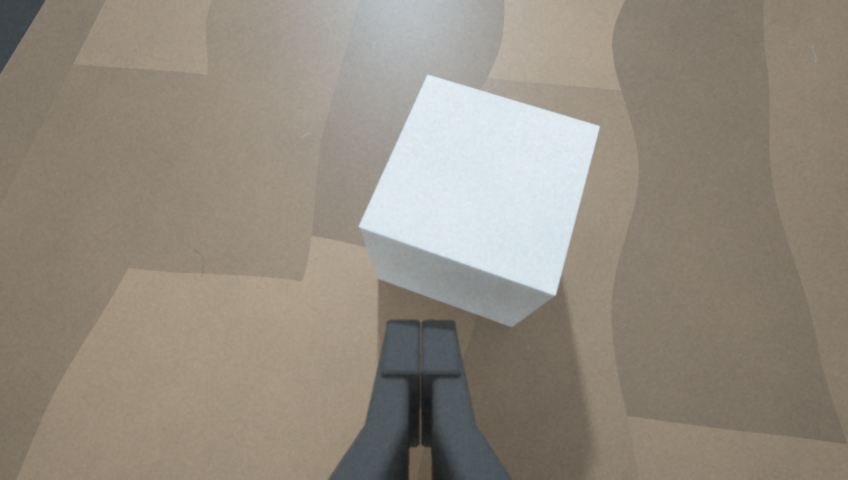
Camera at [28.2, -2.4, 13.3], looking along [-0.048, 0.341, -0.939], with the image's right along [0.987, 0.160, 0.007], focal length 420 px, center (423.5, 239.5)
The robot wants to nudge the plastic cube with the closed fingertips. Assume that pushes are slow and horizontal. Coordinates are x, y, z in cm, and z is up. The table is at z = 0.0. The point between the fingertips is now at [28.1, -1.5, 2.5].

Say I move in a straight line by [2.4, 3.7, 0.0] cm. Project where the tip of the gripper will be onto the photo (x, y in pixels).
[528, 234]

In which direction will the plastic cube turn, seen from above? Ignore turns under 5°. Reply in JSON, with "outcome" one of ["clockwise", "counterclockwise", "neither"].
{"outcome": "counterclockwise"}
